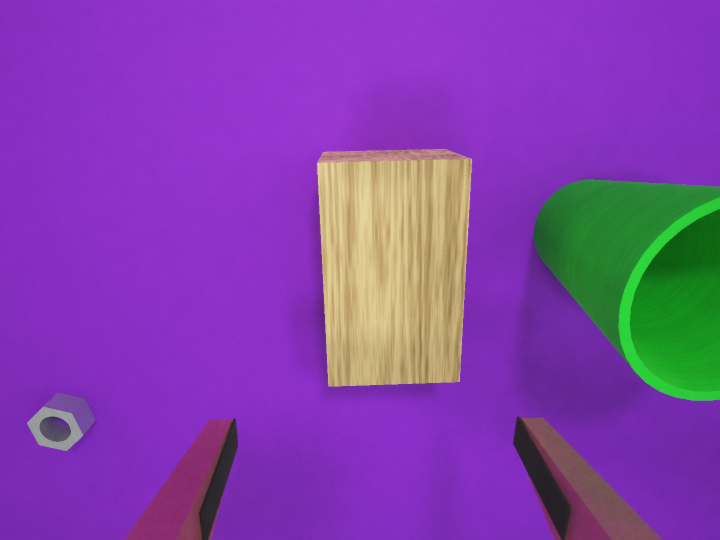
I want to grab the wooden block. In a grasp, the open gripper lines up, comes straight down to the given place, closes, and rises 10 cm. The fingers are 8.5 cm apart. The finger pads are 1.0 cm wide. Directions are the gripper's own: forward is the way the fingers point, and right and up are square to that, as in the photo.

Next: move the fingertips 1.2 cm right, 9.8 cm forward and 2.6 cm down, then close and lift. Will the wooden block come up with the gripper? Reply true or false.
true

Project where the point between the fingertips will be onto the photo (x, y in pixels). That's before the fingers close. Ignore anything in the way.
(386, 351)

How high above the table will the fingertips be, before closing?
1.2 cm
